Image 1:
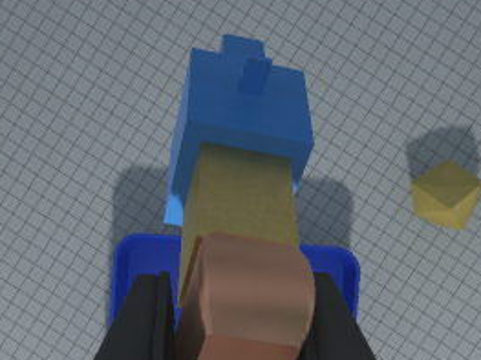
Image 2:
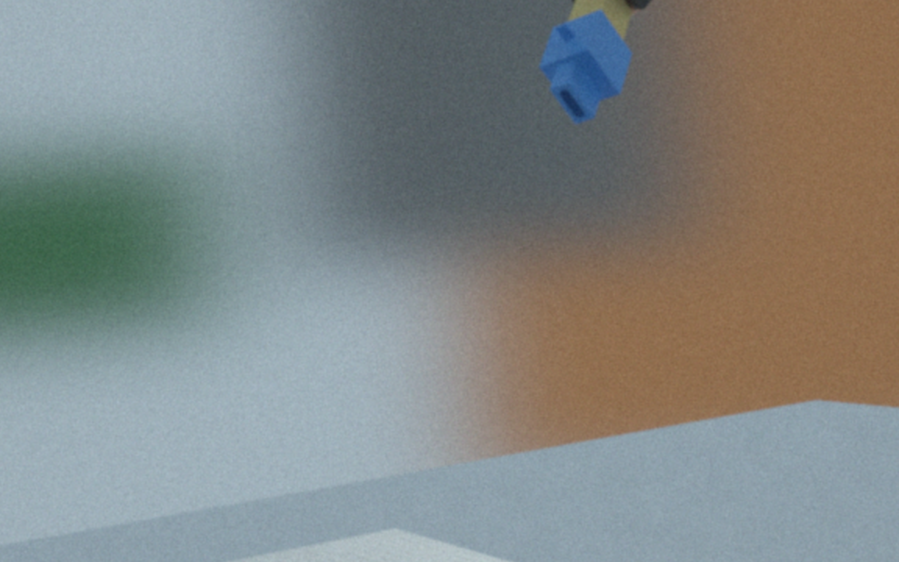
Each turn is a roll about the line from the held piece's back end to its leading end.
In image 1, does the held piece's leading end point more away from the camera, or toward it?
Away
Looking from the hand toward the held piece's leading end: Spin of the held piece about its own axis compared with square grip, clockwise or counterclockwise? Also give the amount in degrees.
14° clockwise
